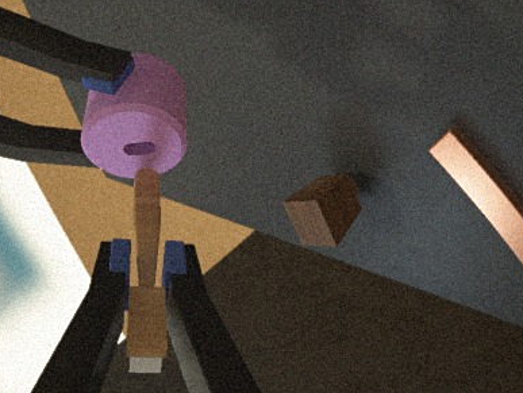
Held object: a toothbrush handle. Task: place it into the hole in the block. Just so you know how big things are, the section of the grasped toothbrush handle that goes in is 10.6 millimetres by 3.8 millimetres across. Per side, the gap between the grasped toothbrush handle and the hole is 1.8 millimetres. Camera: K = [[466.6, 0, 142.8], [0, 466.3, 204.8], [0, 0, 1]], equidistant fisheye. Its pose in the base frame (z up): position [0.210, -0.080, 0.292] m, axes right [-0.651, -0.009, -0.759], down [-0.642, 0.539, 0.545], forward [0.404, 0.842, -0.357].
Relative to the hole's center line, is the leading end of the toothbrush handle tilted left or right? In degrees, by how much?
left, 1°
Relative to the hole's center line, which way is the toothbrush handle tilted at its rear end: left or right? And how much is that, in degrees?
right, 1°
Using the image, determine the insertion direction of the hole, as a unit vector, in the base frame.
[0.73, 0.07, -0.68]
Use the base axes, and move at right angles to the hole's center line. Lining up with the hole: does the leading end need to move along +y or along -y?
-y
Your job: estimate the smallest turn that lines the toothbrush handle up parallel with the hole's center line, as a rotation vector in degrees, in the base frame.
[-13, 2, -14]
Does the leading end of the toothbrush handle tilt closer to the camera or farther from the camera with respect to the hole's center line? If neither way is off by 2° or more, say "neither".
farther
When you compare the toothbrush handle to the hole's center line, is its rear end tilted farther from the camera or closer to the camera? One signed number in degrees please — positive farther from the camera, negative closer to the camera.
-19
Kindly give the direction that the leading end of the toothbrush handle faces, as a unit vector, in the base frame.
[0.69, 0.40, -0.61]
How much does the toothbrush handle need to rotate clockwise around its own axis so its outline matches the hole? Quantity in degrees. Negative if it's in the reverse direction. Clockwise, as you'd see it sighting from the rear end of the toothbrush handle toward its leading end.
-13
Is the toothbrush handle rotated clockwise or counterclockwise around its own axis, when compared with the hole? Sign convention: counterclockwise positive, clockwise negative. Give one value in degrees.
-13
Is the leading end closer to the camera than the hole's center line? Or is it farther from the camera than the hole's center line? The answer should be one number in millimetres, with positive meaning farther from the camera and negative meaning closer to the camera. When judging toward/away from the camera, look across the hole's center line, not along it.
12.7
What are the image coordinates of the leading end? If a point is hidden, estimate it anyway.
(146, 170)
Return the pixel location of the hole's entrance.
(139, 148)
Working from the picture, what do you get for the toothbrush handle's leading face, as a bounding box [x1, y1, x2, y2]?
[139, 167, 154, 172]
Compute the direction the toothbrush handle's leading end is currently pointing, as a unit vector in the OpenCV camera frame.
[0.01, -0.56, 0.83]
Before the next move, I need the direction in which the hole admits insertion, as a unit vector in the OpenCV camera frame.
[0.04, -0.80, 0.60]
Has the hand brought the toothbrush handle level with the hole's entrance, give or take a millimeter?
yes
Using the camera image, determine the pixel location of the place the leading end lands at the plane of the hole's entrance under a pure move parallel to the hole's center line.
(146, 169)
